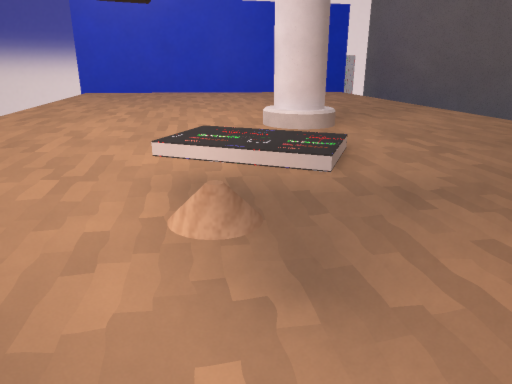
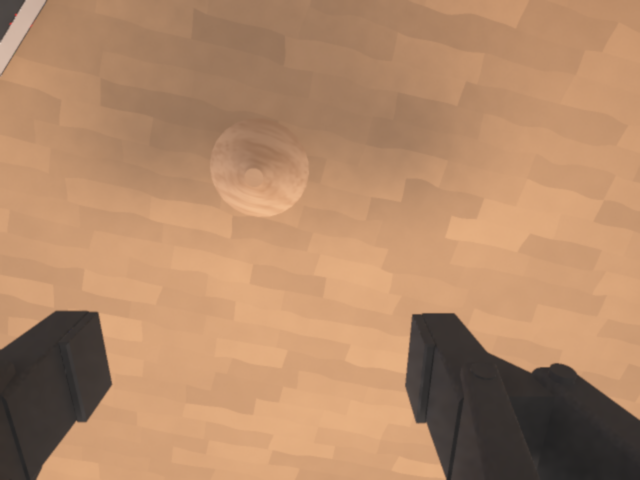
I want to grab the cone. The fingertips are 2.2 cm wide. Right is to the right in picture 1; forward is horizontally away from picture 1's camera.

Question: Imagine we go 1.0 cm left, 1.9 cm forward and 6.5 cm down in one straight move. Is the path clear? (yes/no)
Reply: yes
